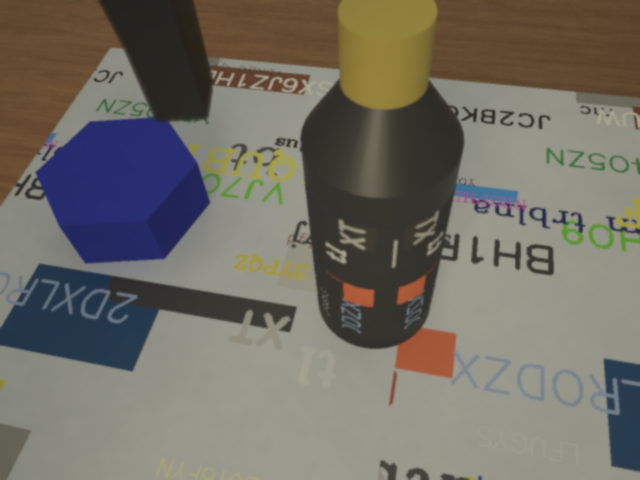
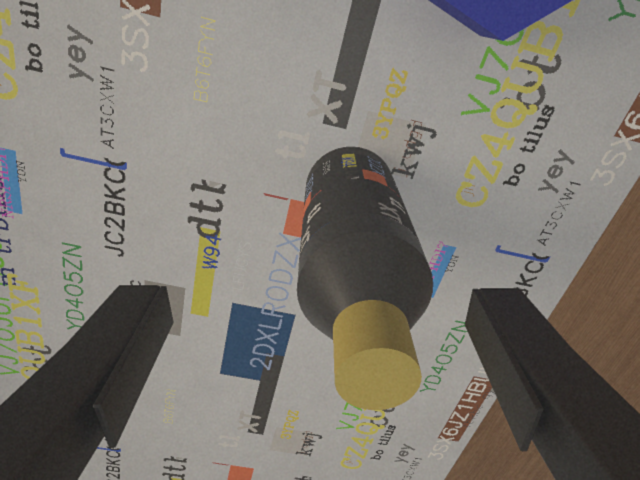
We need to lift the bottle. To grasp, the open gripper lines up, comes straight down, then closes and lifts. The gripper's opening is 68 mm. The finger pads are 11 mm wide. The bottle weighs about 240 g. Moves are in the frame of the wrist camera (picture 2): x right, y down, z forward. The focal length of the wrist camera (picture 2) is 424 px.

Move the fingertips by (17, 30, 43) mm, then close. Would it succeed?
Yes.

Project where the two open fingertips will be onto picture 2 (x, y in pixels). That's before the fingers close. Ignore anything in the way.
(267, 374) and (473, 376)

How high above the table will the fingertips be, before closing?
157 mm

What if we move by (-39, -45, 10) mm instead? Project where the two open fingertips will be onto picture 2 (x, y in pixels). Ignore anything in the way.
(28, 120) and (297, 123)

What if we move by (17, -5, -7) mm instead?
(240, 286) and (560, 289)
